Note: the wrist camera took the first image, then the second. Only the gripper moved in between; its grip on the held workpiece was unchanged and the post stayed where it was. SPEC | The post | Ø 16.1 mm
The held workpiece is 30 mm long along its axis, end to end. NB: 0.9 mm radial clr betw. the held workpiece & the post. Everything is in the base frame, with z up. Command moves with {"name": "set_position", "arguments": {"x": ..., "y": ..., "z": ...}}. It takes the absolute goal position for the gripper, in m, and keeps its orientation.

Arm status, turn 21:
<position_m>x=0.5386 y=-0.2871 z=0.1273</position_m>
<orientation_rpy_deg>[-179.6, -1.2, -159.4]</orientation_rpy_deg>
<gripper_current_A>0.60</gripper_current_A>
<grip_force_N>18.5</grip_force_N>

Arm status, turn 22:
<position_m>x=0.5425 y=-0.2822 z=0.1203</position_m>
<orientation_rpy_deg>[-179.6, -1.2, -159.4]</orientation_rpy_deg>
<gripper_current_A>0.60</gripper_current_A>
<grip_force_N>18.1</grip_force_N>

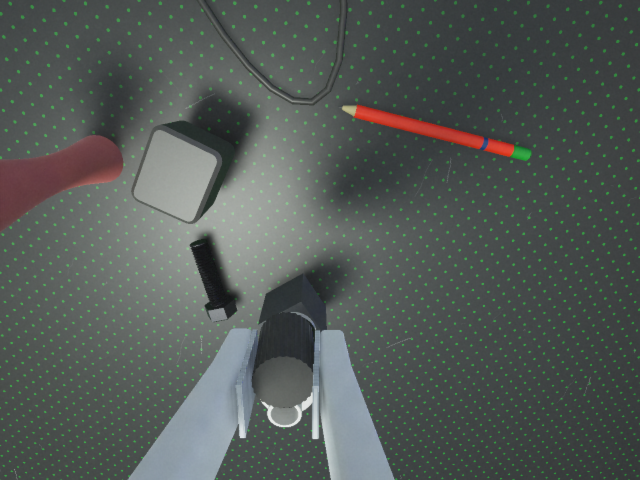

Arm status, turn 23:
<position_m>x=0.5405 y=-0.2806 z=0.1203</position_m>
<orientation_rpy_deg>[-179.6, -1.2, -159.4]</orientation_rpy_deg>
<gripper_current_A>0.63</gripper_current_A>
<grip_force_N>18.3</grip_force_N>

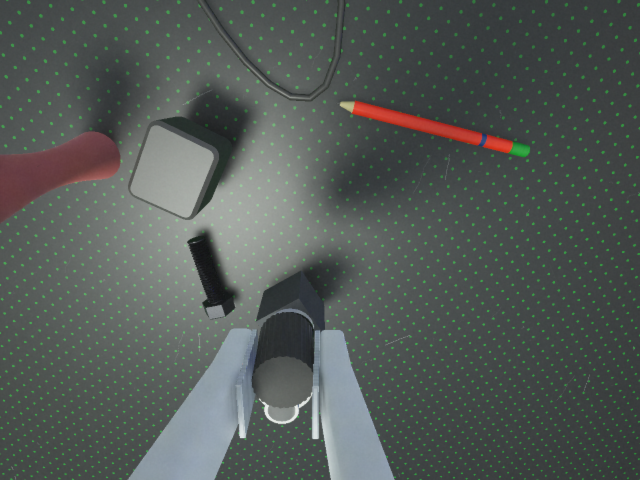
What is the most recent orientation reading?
[-179.6, -1.2, -159.4]
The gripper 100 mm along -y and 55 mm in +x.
{"name": "set_position", "arguments": {"x": 0.5955, "y": -0.3806, "z": 0.1203}}
